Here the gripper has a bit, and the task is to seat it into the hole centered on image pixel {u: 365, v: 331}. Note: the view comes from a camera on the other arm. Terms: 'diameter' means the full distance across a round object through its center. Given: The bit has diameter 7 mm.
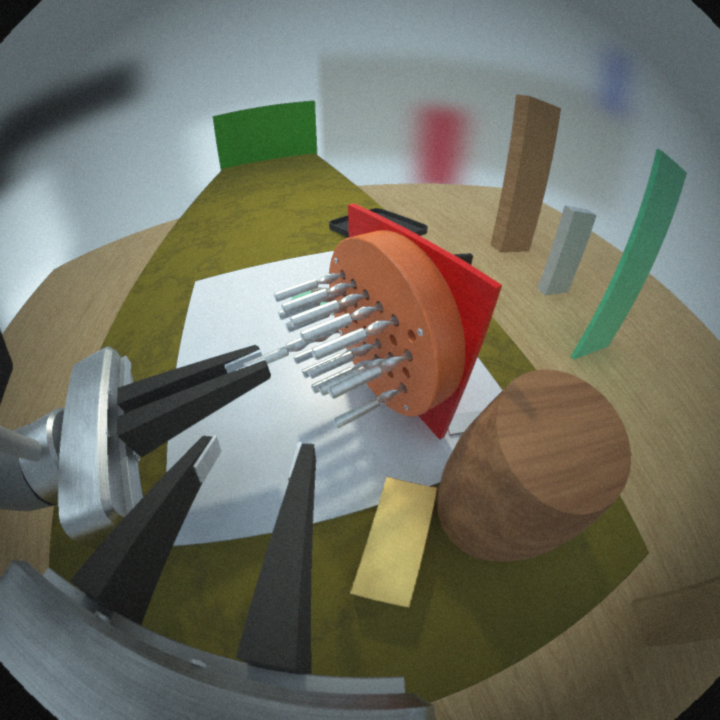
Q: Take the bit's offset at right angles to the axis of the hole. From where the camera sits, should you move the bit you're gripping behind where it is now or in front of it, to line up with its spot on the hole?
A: In front

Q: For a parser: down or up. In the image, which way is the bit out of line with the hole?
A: up

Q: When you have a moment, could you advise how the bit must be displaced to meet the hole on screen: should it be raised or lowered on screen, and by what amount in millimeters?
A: Lowered, 7.9 mm

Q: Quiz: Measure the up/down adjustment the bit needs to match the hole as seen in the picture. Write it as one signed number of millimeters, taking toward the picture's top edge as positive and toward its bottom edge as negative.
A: -7.9 mm
